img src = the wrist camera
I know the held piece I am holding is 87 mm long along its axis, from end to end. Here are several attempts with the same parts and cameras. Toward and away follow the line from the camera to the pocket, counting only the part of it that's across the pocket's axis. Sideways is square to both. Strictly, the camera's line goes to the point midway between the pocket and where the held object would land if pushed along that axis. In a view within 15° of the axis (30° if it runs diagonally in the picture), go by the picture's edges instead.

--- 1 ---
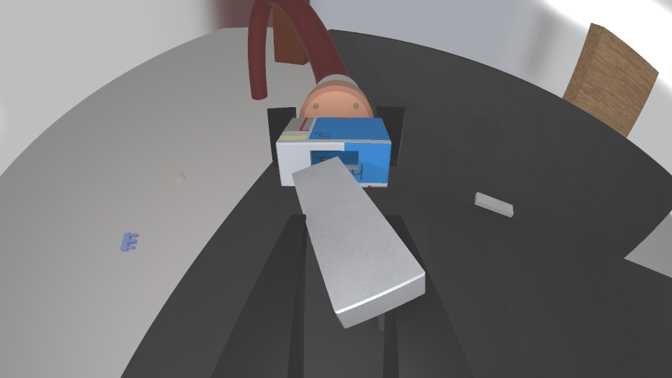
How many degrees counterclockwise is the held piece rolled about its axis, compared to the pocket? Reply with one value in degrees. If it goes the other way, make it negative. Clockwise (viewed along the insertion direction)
+14

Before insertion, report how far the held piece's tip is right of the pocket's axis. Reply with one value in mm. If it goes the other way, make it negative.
-8.1

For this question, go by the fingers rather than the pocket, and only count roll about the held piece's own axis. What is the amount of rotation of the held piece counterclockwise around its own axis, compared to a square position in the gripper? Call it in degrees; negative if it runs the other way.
+15

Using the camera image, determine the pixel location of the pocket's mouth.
(334, 160)

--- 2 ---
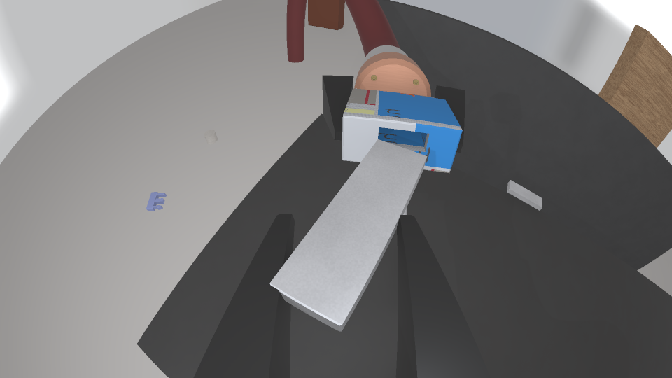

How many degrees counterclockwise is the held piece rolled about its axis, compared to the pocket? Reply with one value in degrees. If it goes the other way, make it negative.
-1

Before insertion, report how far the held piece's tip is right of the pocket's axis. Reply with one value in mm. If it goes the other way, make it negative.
-1.8

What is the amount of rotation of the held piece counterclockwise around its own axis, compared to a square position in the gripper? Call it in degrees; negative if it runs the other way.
-1

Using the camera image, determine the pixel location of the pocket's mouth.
(403, 139)

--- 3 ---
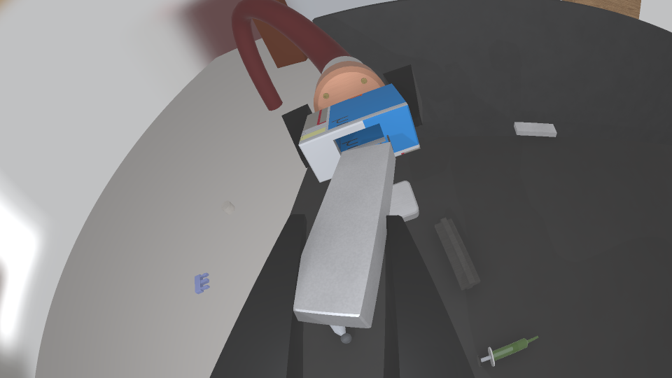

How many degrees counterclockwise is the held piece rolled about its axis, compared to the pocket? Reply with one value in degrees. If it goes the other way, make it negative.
-1

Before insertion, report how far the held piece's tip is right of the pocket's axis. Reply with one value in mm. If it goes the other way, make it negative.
+3.7

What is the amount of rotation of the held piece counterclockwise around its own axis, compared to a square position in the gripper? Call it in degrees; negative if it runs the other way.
+22

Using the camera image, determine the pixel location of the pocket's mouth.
(359, 140)

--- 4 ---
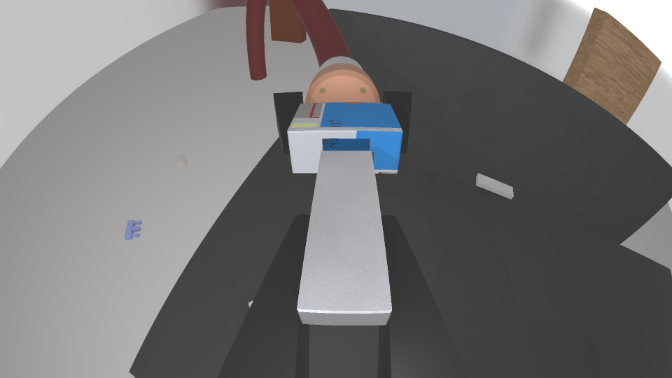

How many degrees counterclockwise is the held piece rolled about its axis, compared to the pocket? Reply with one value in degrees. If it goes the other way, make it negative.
0

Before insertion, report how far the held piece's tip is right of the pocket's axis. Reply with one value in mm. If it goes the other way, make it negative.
0.0

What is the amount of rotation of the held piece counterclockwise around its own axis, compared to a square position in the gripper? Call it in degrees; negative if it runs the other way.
0

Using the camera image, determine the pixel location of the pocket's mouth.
(346, 147)

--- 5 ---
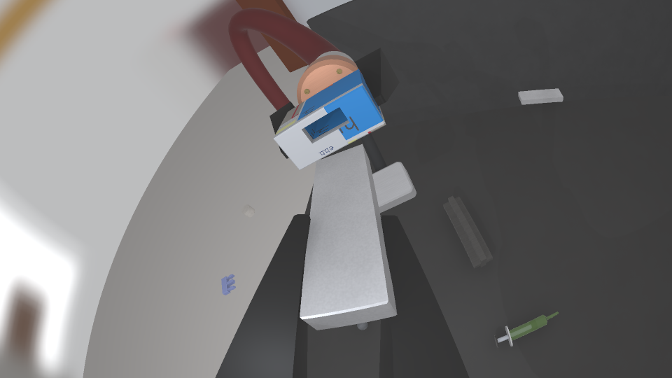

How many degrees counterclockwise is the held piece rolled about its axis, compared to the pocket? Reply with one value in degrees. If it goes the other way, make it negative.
-9

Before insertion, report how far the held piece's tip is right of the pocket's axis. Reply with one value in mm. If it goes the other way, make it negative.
+11.7

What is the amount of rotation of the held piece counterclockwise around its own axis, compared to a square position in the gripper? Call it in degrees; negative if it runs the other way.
+23

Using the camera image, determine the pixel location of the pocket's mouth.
(325, 125)

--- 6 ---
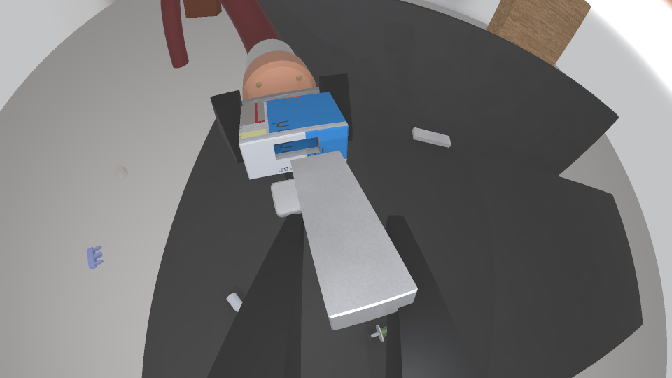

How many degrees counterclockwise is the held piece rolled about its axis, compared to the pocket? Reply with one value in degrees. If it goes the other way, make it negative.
+2

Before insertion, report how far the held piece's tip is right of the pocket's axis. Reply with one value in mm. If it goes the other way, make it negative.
+7.8

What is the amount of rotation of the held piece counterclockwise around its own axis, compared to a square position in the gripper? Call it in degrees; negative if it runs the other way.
+4

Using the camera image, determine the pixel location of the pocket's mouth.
(297, 148)

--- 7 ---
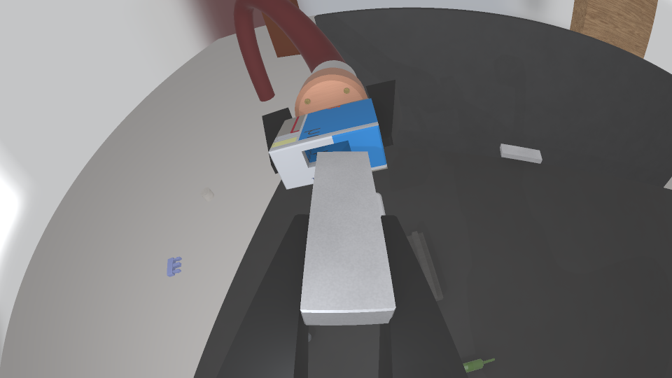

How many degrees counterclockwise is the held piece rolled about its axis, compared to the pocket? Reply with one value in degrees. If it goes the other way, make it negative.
-15

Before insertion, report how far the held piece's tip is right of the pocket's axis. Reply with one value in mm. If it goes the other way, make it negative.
+8.5

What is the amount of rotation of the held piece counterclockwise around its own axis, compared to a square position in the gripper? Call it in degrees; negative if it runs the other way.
0

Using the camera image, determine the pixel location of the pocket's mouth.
(327, 154)

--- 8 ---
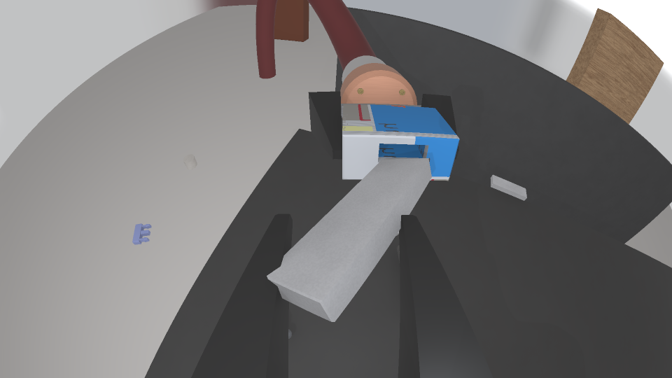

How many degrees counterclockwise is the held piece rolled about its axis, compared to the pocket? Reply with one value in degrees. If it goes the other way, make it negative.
+21

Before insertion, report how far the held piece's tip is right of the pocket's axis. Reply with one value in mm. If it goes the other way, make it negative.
-0.6

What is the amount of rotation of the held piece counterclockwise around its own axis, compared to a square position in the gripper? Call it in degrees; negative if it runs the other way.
+21

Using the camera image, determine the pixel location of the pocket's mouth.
(403, 153)
